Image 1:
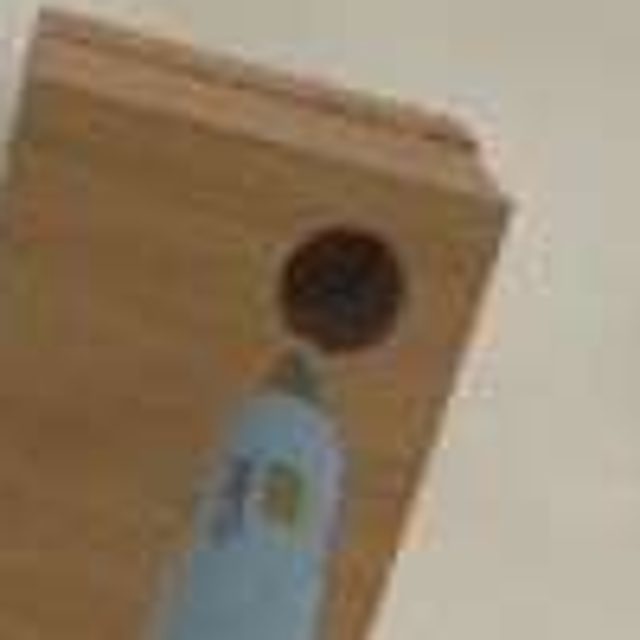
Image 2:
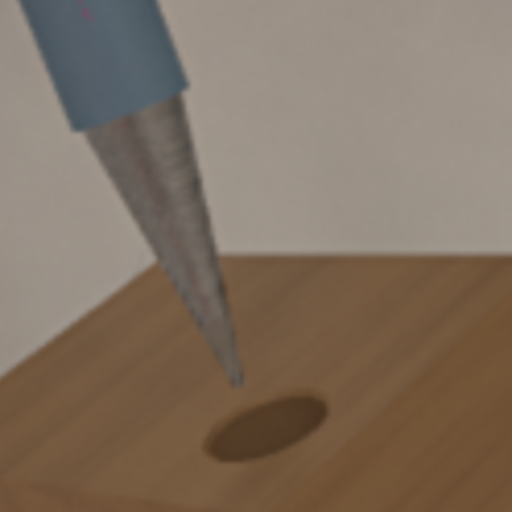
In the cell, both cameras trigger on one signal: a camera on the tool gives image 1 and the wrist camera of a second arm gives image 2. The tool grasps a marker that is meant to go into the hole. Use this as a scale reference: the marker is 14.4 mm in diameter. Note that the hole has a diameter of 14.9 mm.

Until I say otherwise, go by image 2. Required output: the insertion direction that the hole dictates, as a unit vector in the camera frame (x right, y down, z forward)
[0.32, 0.78, 0.54]
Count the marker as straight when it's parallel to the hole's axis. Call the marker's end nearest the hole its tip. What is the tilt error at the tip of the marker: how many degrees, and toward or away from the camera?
11° toward the camera
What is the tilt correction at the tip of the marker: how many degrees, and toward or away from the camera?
11° away from the camera
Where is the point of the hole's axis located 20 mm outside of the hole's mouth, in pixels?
(205, 273)
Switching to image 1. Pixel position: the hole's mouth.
(340, 294)
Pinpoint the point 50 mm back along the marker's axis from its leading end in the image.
(256, 524)
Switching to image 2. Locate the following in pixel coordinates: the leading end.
(239, 385)
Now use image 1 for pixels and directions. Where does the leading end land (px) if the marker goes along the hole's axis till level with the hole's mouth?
(300, 336)
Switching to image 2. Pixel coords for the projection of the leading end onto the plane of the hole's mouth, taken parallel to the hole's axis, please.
(248, 407)
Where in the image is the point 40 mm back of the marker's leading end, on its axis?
(110, 56)
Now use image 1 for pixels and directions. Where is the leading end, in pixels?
(302, 343)
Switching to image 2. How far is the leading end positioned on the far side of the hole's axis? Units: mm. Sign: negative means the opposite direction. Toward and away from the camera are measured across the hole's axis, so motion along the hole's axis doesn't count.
6.7
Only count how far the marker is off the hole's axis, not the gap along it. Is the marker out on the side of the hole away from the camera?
Yes
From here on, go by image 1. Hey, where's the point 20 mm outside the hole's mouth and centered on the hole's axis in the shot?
(356, 337)
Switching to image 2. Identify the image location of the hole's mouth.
(266, 424)
